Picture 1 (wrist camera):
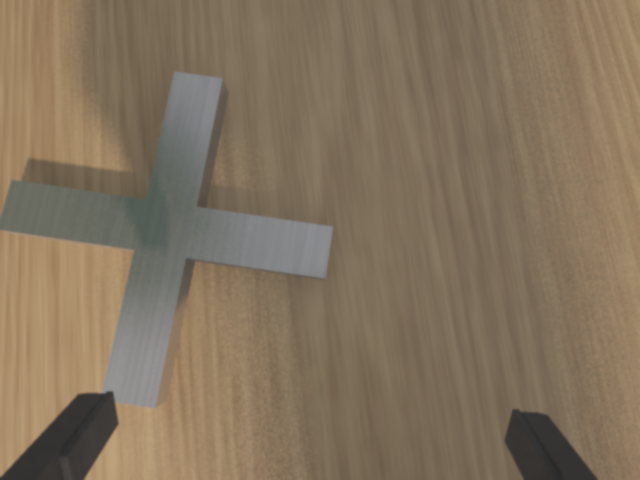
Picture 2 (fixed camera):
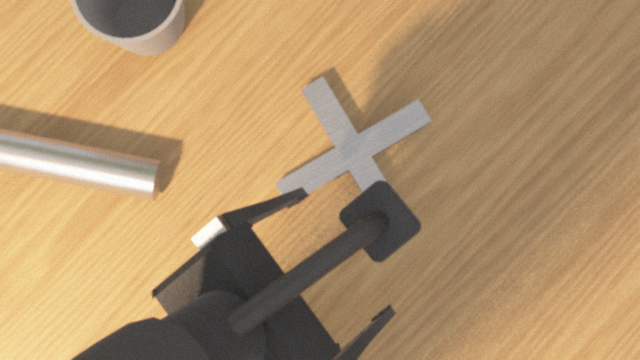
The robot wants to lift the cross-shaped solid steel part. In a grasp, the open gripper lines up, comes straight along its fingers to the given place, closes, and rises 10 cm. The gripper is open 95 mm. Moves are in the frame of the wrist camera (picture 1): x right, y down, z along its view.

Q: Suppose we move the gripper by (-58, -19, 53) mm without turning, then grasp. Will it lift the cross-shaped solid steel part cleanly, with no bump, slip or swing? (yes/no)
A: yes

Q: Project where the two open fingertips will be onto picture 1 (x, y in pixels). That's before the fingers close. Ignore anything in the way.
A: (32, 298) and (285, 309)

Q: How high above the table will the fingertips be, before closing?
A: 8 mm
